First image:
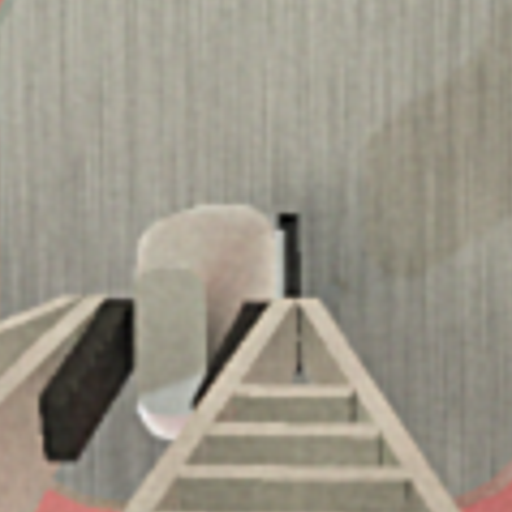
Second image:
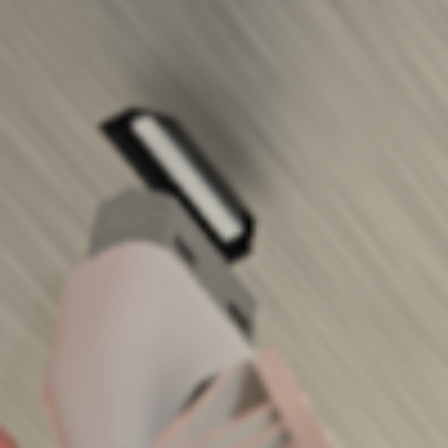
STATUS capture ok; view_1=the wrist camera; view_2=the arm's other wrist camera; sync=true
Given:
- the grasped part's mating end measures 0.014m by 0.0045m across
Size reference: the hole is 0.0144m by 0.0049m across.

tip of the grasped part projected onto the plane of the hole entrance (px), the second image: (196, 196)
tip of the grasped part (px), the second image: (188, 262)
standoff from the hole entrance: 8.2 mm
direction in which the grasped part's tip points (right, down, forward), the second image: [-0.10, -0.55, 0.83]
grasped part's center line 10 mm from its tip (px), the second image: (175, 351)
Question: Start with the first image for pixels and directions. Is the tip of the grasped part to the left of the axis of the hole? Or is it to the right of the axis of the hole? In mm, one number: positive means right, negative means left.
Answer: -0.1
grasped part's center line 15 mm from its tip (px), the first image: (208, 318)
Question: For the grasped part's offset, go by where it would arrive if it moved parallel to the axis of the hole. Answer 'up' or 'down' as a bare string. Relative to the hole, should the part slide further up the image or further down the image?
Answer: down
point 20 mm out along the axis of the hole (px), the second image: (162, 356)
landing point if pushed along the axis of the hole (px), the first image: (272, 280)
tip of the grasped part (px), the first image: (251, 292)
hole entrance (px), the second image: (186, 185)
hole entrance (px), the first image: (272, 293)
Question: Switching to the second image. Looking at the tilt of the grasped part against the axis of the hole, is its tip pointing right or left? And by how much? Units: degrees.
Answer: 0°
